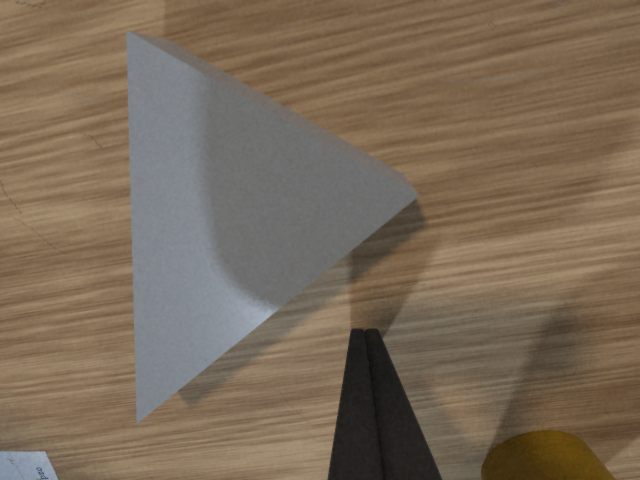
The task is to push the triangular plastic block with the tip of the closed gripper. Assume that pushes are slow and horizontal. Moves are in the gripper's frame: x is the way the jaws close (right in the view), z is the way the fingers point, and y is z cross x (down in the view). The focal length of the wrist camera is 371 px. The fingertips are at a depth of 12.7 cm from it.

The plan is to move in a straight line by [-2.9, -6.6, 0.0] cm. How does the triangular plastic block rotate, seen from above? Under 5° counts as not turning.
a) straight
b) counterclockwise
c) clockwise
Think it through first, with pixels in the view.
The push goes from [364, 345] to [260, 151].
In the view, it goes mostly up.
The center of mass is at [231, 232]. Projected to the push's height, it's at [237, 224].
The push's line passes right of the center of mass.
Pushing up, right of the center of mass, turns it counterclockwise.
Answer: b
